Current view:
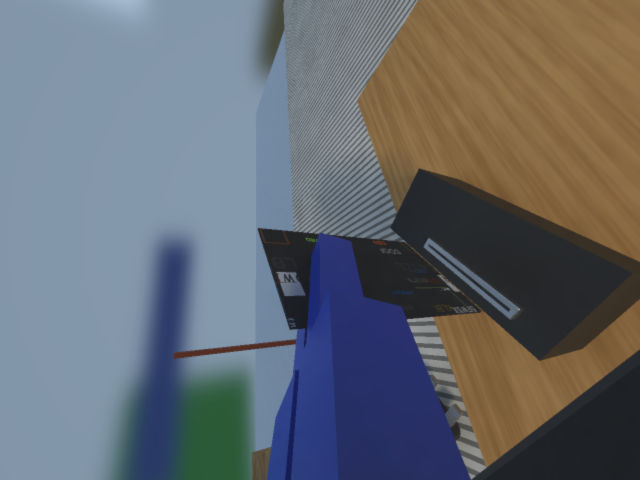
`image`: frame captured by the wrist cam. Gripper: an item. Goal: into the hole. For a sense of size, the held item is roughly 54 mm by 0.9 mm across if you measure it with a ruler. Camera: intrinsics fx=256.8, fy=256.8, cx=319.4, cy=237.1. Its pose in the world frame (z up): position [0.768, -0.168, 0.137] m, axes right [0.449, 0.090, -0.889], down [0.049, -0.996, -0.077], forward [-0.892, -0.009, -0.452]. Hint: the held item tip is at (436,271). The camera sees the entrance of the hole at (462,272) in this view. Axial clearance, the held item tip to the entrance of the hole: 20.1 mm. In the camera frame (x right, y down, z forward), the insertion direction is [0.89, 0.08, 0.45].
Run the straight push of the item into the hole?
Yes. It's lined up and straight, so guide it straight in.
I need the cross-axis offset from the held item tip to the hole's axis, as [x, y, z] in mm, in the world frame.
[0.2, -0.1, 0.0]
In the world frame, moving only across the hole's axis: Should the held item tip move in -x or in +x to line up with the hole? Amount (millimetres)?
0 mm
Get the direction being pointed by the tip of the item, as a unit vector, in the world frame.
[0.00, 0.00, -1.00]
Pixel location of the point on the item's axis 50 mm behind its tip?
(354,269)
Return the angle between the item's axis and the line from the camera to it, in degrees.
38.4°
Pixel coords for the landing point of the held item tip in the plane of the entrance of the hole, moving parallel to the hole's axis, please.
(462,272)
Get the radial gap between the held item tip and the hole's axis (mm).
0 mm
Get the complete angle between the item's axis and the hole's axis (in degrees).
0.1°
